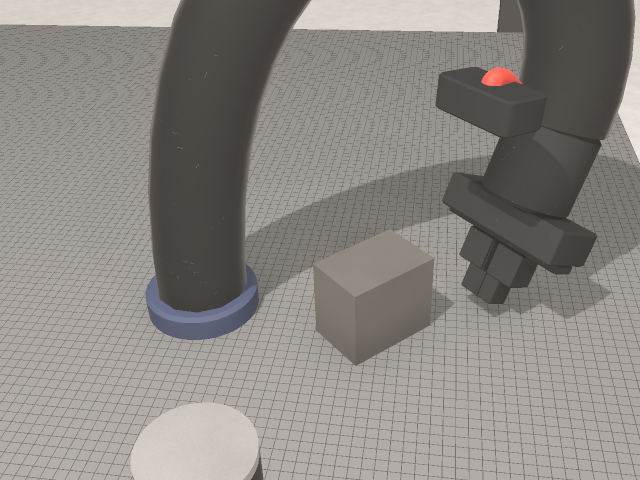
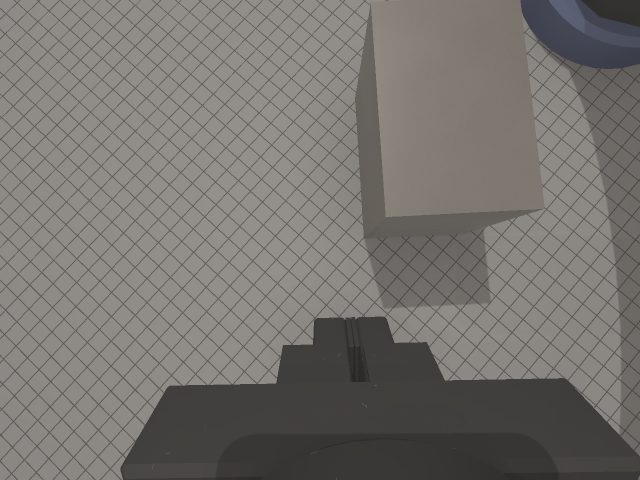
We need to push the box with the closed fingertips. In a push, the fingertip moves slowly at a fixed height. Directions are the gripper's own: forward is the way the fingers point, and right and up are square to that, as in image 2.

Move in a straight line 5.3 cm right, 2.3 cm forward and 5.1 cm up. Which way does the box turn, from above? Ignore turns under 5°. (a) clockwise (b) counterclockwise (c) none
b
